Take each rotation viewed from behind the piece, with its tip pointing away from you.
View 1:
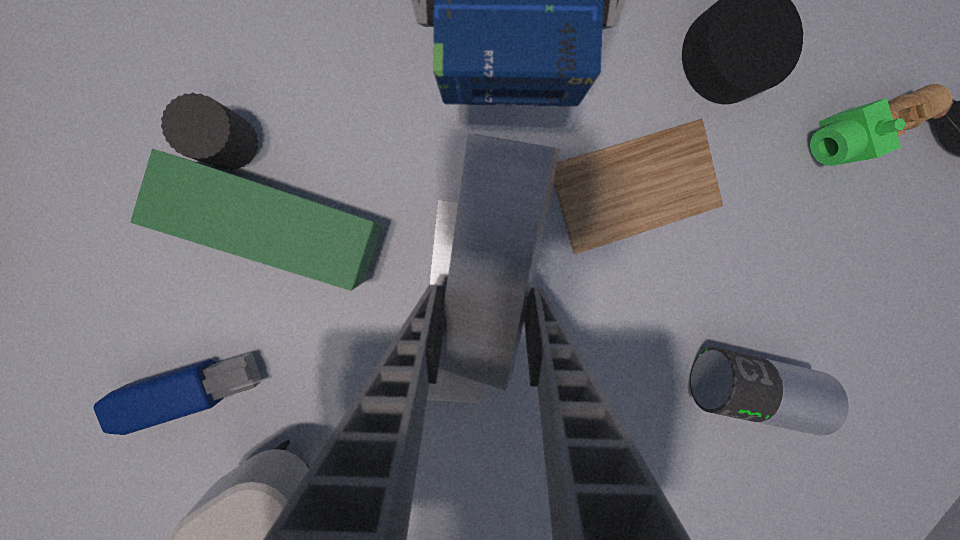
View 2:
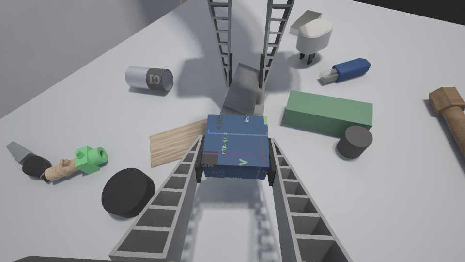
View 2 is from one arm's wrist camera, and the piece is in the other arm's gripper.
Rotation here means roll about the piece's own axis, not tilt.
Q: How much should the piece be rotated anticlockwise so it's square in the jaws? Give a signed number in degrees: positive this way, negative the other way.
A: -18
